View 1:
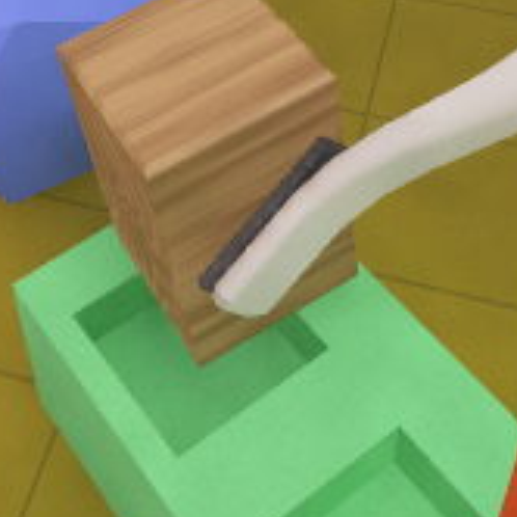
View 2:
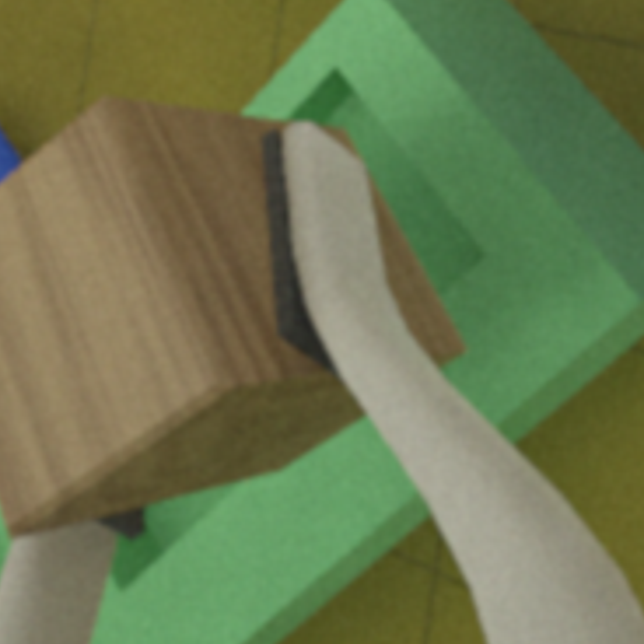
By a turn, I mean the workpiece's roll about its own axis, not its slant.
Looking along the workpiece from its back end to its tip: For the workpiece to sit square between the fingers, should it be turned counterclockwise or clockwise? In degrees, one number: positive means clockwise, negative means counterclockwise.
0
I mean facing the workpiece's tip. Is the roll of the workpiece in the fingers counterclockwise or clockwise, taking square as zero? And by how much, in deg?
0 degrees
